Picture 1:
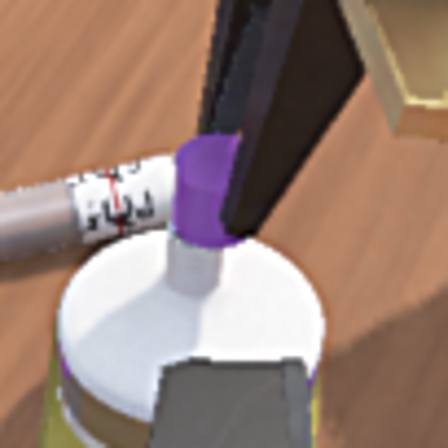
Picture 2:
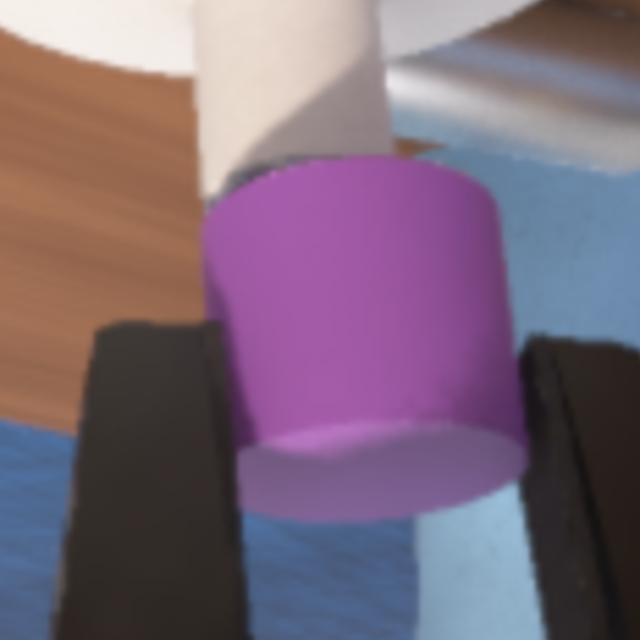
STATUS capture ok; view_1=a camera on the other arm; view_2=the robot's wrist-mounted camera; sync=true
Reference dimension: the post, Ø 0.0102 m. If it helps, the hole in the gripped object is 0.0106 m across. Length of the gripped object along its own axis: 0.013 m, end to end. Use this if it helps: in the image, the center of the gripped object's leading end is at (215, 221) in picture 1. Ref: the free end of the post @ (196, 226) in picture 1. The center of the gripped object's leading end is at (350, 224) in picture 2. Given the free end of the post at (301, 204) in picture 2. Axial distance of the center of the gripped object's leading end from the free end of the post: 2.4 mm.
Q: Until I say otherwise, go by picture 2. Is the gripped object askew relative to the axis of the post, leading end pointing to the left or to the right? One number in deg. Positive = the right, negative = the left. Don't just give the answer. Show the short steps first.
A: Leading end at (350, 224)
10 mm back along its center line: (365, 415)
If it were straight, that would be at (365, 415)
The difference has a component of 0.0 px to the right
At about 20.98 px/mm, that's 0.0 / 20.98 = 0.0 mm
Its rear end leans asin(0.0 / 10) = 0° that way
So: 0
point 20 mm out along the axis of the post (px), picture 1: (202, 136)
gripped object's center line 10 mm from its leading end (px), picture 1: (218, 176)
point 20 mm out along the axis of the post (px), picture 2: (325, 586)
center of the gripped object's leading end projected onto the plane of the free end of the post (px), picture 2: (346, 180)
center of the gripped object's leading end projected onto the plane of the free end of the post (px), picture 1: (214, 231)
